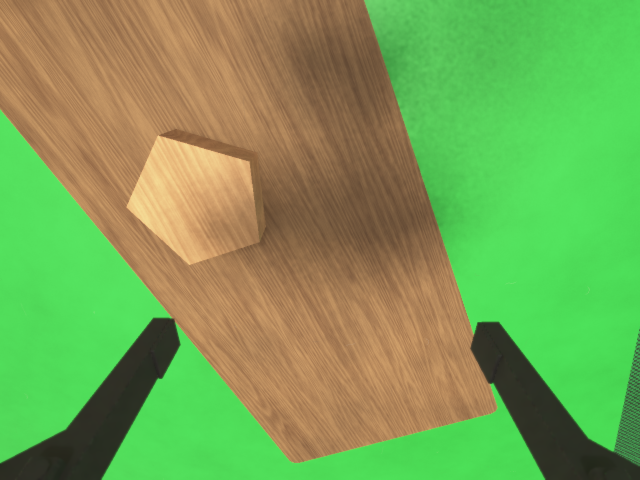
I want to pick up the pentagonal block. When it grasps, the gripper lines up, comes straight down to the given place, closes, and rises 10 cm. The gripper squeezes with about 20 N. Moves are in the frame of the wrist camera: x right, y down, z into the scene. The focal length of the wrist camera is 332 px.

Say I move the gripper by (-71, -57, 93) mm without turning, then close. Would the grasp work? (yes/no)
yes

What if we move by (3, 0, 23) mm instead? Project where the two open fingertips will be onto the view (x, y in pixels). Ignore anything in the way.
(209, 316) and (455, 319)

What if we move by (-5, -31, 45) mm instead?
(208, 240) and (419, 242)

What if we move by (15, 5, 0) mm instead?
(222, 345) and (518, 349)
